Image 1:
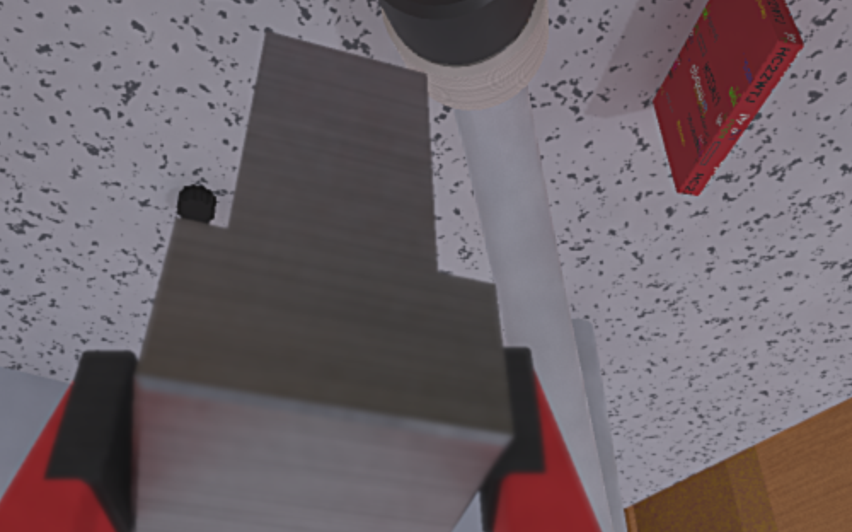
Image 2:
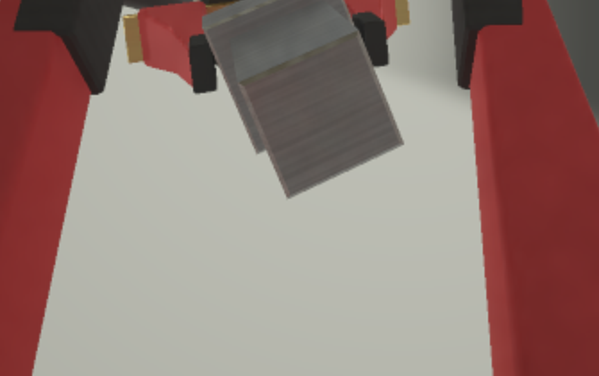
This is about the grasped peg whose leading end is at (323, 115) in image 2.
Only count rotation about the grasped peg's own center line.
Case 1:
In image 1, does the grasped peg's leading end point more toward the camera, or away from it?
away

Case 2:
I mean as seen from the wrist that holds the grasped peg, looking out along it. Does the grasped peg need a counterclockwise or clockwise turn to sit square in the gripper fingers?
counterclockwise

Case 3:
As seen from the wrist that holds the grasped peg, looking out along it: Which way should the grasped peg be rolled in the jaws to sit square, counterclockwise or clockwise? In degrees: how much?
16° counterclockwise

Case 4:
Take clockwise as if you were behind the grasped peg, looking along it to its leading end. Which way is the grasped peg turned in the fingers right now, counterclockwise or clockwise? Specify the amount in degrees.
16° clockwise
